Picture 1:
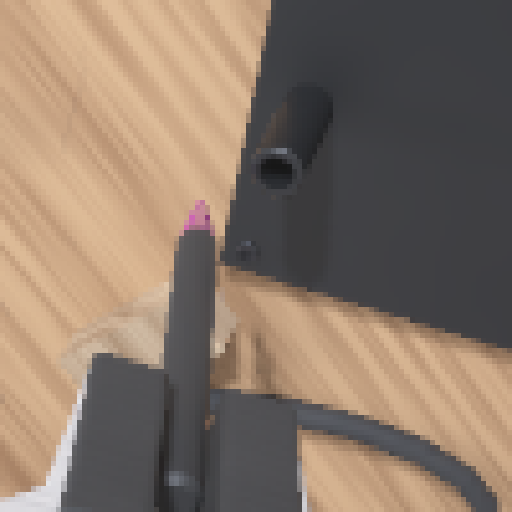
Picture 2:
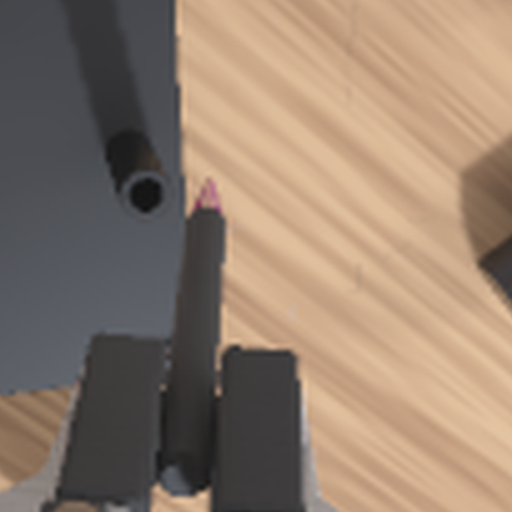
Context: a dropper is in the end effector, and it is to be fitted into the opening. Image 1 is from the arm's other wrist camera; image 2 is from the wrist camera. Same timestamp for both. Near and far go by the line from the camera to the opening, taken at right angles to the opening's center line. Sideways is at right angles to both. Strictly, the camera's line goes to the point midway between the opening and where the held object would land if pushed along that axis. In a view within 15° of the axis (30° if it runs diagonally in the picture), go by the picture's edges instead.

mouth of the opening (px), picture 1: [276, 173]
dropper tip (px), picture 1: [201, 201]
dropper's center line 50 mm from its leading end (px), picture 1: [187, 358]
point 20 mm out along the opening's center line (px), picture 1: [247, 232]
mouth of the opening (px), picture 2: [146, 195]
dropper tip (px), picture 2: [210, 179]
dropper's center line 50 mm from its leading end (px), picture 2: [195, 337]
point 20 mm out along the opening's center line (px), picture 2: [162, 233]
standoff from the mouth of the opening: 8.3 mm
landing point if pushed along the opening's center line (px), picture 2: [202, 166]
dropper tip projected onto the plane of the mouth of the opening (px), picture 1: [214, 178]
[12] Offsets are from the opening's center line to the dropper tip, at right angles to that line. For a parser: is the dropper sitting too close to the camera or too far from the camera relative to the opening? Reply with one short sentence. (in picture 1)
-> It is too far from the camera.
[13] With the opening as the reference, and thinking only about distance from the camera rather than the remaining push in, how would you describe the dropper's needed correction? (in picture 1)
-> Closer to the camera
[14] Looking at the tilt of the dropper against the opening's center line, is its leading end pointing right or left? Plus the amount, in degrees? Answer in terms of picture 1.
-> left, 11°
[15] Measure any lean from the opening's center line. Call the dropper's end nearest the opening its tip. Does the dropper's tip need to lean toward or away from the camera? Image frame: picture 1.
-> It needs to lean toward the camera.
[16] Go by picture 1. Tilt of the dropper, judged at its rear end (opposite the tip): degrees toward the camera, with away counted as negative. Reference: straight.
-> 10°
